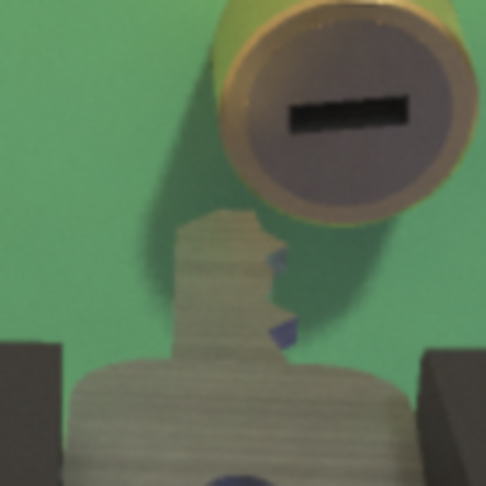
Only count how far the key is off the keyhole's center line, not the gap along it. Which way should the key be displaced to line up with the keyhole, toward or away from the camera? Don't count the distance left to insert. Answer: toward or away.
toward

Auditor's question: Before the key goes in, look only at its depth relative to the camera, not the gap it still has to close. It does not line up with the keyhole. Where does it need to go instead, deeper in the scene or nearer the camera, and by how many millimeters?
Nearer the camera, 3 mm

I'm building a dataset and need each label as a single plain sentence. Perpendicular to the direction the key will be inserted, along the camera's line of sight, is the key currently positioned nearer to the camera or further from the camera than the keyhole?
It is positioned further from the camera.

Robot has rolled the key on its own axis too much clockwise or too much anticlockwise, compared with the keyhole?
clockwise

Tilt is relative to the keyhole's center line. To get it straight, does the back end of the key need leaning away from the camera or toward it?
Away from the camera

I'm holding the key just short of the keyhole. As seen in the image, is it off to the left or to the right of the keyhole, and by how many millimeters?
To the left, 8 mm

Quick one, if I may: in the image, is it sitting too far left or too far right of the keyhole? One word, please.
left

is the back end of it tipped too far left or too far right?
left

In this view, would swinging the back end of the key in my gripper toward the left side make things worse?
Yes
